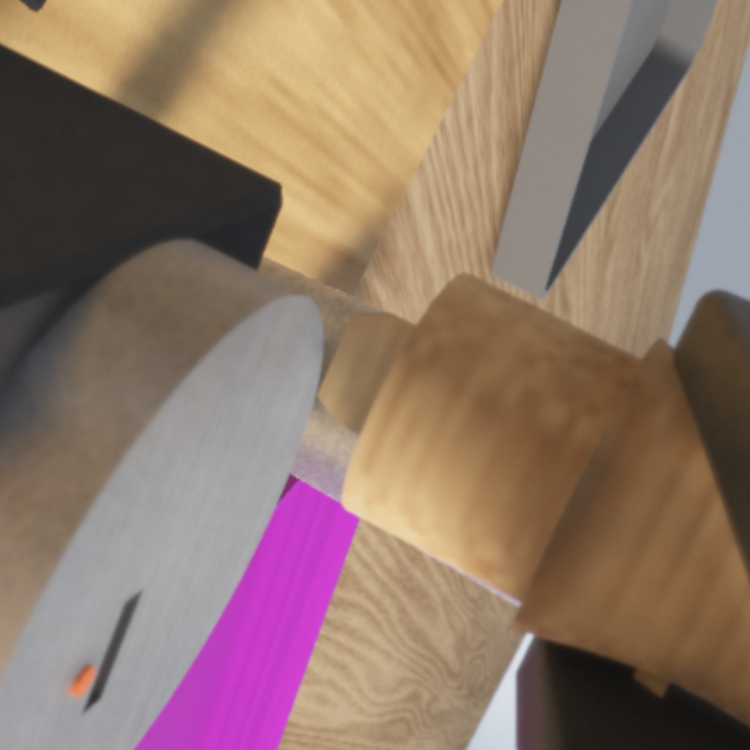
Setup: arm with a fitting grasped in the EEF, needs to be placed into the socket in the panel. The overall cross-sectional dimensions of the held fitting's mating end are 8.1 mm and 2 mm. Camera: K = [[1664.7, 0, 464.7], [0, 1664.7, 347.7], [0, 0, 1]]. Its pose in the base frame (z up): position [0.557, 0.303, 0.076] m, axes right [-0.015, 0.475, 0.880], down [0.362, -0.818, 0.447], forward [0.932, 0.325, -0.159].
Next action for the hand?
Turn the fitting 6° counterclockwise, as seen from its tail end. Shift the fitting 23.8 mm down in the image and 7.5 mm towards the camera. Then push it straight in.
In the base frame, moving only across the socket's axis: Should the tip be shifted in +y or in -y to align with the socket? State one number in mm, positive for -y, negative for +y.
+24.8
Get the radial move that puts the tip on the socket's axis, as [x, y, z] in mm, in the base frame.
[-2.9, -24.8, 0.0]
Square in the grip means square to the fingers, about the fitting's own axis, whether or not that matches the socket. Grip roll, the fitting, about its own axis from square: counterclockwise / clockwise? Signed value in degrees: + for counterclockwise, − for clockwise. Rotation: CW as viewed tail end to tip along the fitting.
-6
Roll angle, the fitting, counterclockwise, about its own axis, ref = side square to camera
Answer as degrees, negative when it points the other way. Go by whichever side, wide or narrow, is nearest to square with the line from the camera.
+15
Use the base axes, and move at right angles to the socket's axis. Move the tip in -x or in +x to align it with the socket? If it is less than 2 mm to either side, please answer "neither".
-x
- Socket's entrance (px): [112, 652]
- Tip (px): [338, 354]
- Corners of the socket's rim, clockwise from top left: [124, 602], [144, 587], [100, 698], [81, 716]
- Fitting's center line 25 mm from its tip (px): [667, 523]
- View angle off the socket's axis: 75°
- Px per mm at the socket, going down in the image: 16.5
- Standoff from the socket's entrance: 1.7 mm
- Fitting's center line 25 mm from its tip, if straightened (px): [666, 524]
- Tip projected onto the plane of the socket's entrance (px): [316, 343]
